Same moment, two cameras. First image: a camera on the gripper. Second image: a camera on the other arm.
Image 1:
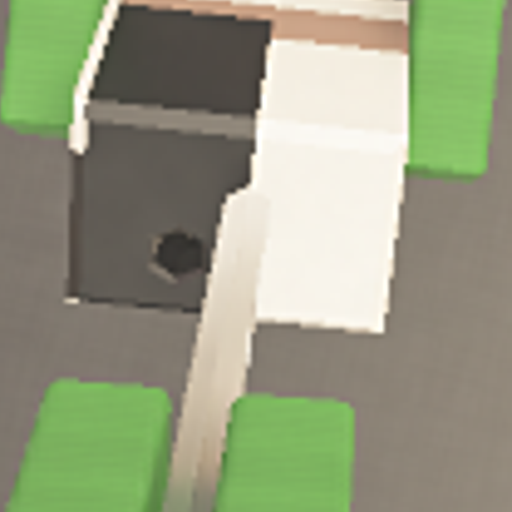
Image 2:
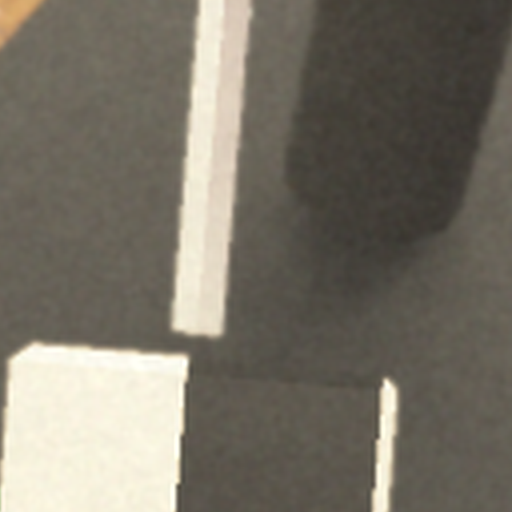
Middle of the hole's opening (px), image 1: (177, 256)
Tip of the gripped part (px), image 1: (248, 208)
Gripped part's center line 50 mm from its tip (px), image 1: (199, 479)
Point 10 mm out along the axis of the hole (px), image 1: (167, 303)
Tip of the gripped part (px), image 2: (197, 333)
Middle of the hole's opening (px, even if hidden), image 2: (272, 374)
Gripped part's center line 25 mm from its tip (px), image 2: (220, 62)
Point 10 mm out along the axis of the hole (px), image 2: (280, 272)
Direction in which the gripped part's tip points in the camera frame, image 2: [-0.09, 0.99, 0.05]
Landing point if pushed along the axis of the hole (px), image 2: (194, 363)
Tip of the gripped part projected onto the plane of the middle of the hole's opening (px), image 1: (250, 196)
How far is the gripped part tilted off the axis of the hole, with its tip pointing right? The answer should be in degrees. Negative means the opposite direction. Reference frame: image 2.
0
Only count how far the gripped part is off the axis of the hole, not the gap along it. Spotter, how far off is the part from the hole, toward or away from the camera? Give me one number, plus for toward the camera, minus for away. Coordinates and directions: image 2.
+7.4 mm
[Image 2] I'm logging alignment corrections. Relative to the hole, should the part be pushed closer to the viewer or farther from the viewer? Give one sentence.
It should be pushed farther from the viewer.
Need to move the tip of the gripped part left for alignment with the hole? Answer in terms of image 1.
Yes
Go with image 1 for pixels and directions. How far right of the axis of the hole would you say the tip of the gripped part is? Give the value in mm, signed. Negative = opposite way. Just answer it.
6.3
